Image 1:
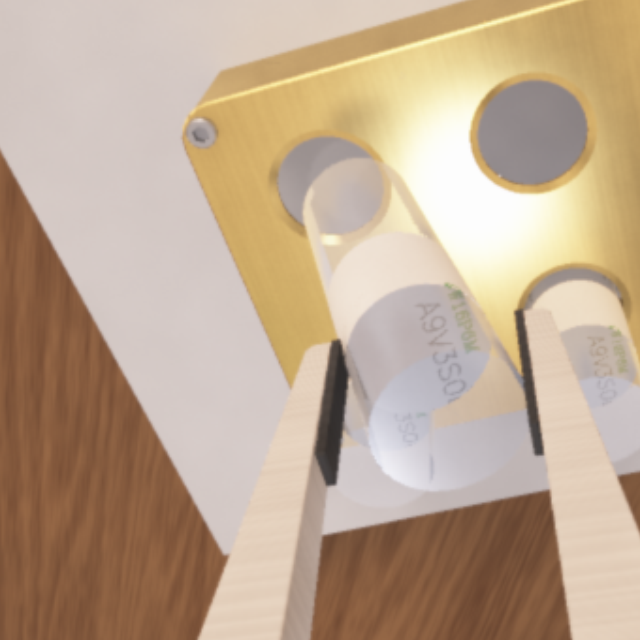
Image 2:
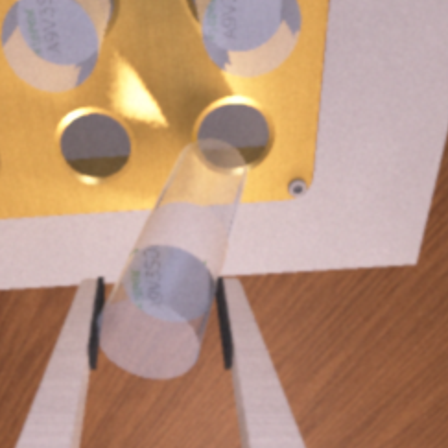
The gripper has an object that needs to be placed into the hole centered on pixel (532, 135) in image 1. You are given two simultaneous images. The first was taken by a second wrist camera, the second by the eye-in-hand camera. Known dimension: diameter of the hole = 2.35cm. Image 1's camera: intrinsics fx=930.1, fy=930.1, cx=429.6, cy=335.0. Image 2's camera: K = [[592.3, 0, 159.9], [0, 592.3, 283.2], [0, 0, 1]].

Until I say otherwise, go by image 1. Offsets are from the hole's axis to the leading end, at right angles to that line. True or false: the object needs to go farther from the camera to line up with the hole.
False
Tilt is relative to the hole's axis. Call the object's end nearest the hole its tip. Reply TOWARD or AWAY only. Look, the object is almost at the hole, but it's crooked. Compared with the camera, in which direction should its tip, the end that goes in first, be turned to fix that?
TOWARD
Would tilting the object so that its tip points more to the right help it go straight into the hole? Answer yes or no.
yes
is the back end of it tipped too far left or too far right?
right
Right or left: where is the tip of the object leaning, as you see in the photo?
left
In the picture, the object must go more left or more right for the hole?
More right
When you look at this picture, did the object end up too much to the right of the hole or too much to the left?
left
